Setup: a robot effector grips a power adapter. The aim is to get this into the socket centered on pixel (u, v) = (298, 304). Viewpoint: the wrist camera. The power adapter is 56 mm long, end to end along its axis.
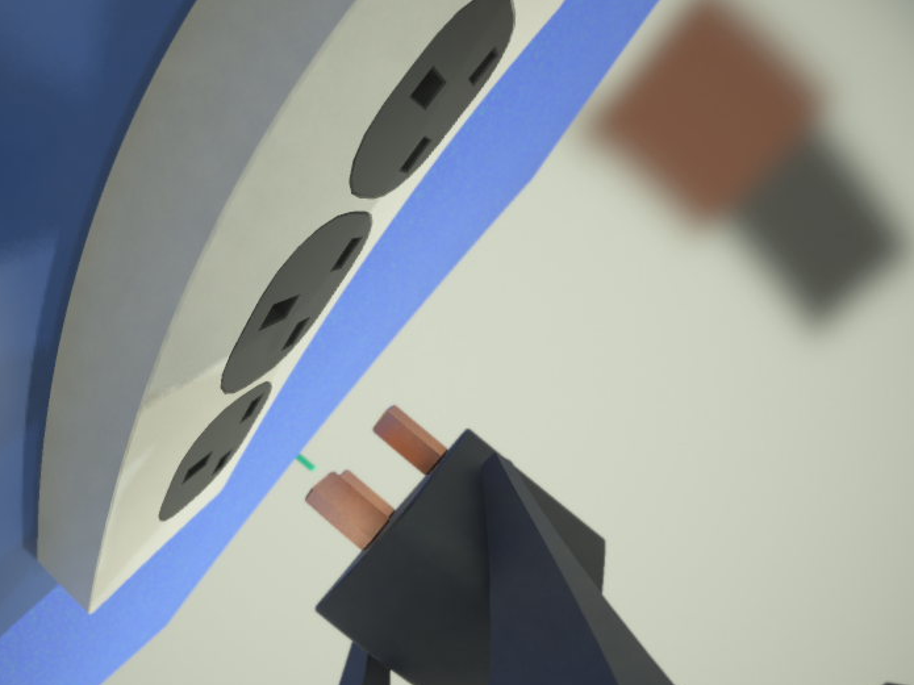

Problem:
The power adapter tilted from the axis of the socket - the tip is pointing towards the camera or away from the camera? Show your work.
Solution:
If it were straight, the power adapter would be seen about 90° from end-on
It's seen about 83° from end-on
Its rear end leans 90 - 83 = 7° towards the camera, so its tip points away from the camera
Final answer: away
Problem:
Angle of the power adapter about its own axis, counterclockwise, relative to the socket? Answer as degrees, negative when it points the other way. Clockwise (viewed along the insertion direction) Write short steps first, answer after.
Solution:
Across its tip, its midline runs from (310, 506) to (369, 422)
Matched to the socket, that would run from (309, 507) to (370, 421)
So it's rolled about 2° counterclockwise
Final answer: 2
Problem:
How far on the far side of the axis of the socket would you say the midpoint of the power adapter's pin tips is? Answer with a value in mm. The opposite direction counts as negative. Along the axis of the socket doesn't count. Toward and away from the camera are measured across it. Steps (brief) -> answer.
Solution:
Tip at (337, 468), socket at (298, 304)
Gap along the axis ≈ 25.9 mm
Pushed straight in, it lands at (243, 390)
Its miss has a component of 11.8 px away from the camera
Scale that way ≈ 1.27 px/mm
Offset = 11.8 / 1.27 = 9.3 mm
Final answer: 9.3
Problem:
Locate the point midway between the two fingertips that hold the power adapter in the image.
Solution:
(432, 521)
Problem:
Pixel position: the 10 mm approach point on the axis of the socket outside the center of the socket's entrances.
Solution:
(337, 335)
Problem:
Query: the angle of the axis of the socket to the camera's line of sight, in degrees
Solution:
74 degrees
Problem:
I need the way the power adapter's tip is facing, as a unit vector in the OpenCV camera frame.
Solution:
[-0.77, -0.63, 0.10]
